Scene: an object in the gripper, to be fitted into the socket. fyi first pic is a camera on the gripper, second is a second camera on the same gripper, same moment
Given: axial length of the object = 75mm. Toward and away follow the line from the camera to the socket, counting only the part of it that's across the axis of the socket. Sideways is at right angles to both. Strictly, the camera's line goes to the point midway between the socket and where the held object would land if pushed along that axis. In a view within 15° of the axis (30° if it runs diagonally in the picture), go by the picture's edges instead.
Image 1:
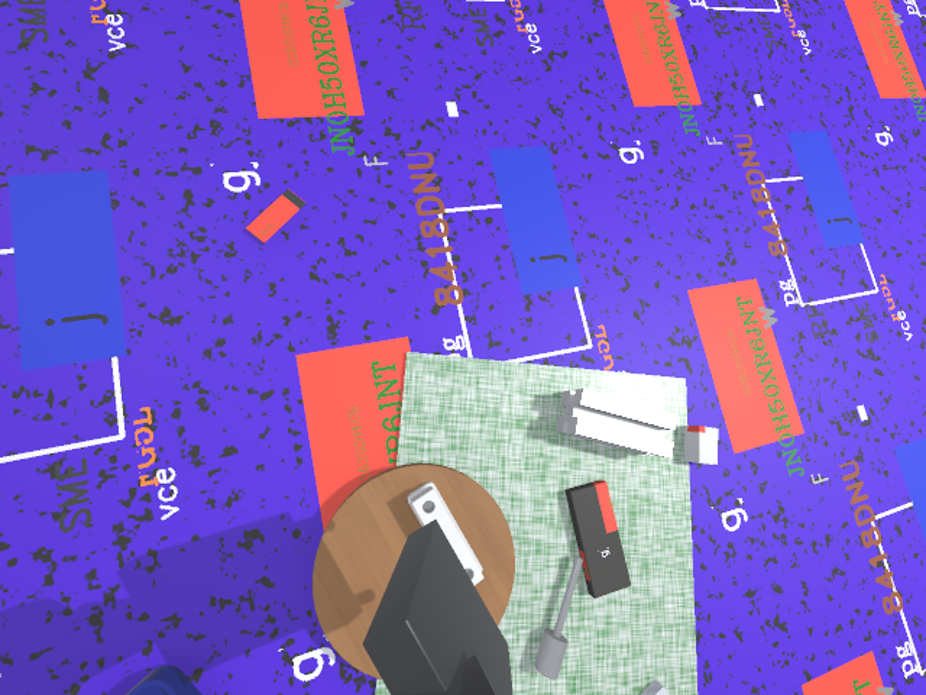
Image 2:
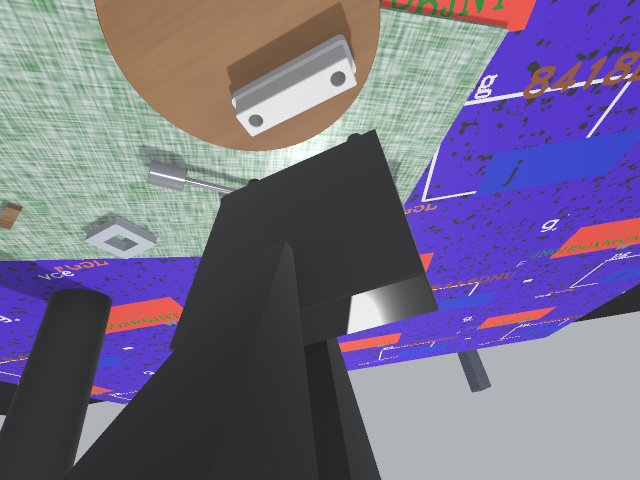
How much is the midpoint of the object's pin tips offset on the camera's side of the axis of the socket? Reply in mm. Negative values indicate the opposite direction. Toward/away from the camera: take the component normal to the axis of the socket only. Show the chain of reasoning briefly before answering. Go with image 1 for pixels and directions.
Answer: Image 1: leading end at [459, 574], socket at [448, 541]
Image 2: leading end at [303, 163], socket at [295, 100]
Let g be the gap along the axis, d the offset away from image 1's camera, and s the offset to the right in image 1
s ≈ -1.4 mm
In image 1 it looks 14.8 mm out along the axis: 0.32 g + 0.95 d + 0.01 s = 14.8
In image 2 it looks 23.0 mm out along the axis: 0.54 g + 0.19 d + 0.82 s = 23.0
Solving: g = 44.5 mm, d = 0.6 mm
Final answer: -0.6
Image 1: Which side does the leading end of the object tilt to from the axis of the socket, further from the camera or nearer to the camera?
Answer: nearer
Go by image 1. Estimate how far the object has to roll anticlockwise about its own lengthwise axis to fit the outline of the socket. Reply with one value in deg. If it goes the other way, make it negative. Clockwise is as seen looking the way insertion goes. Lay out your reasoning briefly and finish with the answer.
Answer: Across its leading end, its midline runs from [453, 577] to [465, 570]
Matched to the socket, that would run from [453, 577] to [465, 570]
So it's rolled about 0°
Final answer: 0
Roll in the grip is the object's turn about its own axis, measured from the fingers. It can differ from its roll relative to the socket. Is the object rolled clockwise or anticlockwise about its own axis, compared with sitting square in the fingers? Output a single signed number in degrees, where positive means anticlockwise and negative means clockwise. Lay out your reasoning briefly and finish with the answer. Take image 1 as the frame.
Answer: Across its leading end, its midline runs from [453, 577] to [465, 570]
Square in the fingers, that would run from [453, 577] to [465, 570]
So it's rolled about 0°
Final answer: 0
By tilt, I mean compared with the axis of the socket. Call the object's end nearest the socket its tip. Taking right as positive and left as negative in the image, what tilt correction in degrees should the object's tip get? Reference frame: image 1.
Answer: -15°
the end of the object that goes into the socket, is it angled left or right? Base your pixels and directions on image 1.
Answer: right
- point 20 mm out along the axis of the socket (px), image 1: [453, 553]
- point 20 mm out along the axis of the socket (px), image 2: [299, 127]
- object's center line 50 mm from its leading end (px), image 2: [299, 252]
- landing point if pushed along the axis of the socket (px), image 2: [292, 99]
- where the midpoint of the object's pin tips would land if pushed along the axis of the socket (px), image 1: [446, 543]
